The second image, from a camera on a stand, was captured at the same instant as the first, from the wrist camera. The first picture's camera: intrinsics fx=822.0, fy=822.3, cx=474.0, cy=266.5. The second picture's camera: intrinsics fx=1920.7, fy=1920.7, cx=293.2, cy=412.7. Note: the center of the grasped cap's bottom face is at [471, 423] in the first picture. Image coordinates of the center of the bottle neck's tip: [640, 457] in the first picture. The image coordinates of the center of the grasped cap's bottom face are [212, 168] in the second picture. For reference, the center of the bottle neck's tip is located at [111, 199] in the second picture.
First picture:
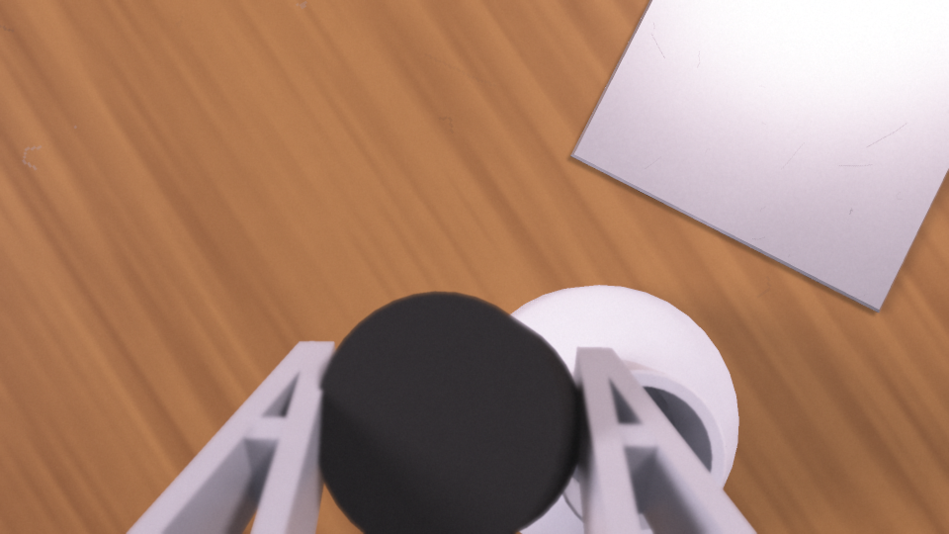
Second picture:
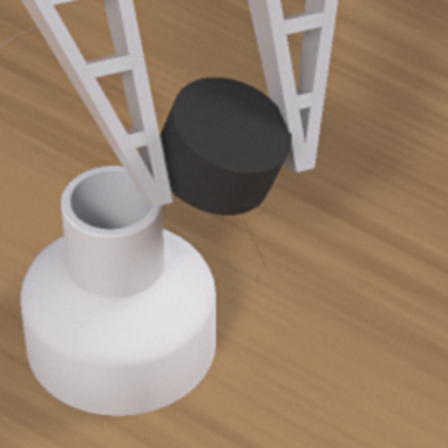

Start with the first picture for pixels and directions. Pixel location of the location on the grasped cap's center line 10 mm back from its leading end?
[444, 421]

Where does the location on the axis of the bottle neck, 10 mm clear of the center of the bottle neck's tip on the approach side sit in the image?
[660, 475]

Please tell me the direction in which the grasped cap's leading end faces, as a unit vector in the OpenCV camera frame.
[0.27, 0.20, 0.94]

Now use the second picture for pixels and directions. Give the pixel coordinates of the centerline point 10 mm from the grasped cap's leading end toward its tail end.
[227, 136]

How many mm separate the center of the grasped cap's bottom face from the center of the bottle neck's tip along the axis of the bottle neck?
7 mm

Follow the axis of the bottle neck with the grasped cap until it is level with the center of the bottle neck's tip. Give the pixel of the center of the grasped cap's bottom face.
[212, 192]

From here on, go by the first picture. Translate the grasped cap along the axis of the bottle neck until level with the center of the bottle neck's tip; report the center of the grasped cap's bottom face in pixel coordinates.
[471, 415]

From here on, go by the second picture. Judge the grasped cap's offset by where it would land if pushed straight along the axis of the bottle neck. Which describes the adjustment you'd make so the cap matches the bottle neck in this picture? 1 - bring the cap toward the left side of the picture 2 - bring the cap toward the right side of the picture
1

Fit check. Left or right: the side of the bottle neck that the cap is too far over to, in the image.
Right

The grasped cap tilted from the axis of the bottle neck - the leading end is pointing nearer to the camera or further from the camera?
further

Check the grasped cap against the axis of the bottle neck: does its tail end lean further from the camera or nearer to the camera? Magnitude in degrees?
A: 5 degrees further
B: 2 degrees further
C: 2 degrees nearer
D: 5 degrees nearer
D

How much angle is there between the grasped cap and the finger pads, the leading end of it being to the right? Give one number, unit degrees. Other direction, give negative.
-16

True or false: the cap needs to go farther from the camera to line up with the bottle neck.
False

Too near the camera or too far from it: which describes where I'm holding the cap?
Too far from it.

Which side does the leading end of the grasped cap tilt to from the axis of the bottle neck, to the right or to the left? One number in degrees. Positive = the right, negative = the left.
-18

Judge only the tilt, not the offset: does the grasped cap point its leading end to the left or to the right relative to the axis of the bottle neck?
left
